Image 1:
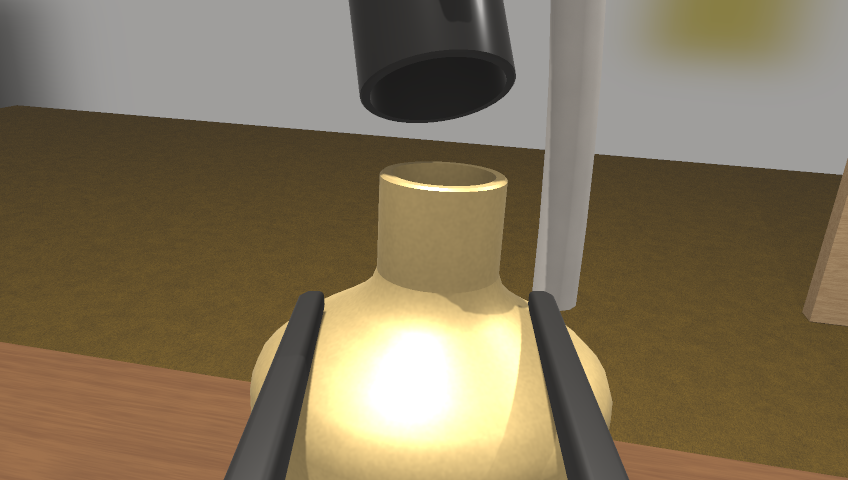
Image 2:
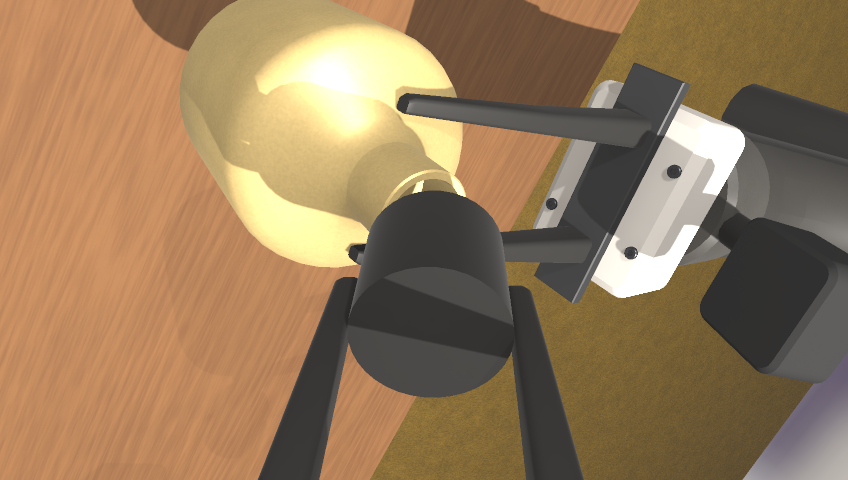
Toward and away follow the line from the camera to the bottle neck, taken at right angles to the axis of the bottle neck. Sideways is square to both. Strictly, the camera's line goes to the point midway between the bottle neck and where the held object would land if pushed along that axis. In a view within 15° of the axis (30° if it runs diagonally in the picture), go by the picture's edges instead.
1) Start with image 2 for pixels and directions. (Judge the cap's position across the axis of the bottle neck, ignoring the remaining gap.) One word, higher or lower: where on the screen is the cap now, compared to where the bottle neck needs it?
lower

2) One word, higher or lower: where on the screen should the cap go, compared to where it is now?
higher

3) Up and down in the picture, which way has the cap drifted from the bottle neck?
Down

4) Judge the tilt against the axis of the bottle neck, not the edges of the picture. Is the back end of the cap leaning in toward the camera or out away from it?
toward

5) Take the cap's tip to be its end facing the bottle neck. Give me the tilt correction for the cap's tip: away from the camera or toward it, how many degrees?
Toward the camera, 22°

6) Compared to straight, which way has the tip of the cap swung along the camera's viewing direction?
Away from the camera

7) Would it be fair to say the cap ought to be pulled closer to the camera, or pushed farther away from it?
pushed

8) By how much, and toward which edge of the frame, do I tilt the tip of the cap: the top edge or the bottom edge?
23° toward the bottom edge

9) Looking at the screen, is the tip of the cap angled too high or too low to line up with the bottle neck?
Too high

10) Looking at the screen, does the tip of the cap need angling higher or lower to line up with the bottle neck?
Lower
